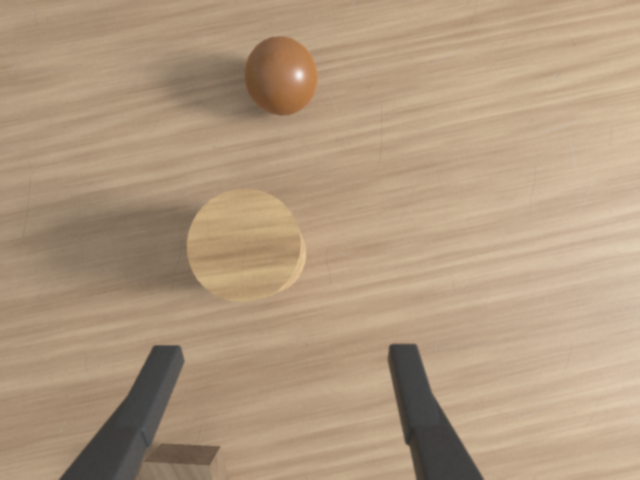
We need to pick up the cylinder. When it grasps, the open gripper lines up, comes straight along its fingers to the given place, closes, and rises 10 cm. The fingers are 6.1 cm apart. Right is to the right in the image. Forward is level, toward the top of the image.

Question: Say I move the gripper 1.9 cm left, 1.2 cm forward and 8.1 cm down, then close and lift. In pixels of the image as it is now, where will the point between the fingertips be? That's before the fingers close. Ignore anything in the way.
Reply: [263, 299]

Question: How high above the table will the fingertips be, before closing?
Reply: 3.2 cm

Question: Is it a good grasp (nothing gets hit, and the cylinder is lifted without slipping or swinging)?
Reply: No

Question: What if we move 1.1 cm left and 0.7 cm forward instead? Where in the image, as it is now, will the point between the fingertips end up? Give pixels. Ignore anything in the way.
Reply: [249, 329]

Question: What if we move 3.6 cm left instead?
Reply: [164, 353]
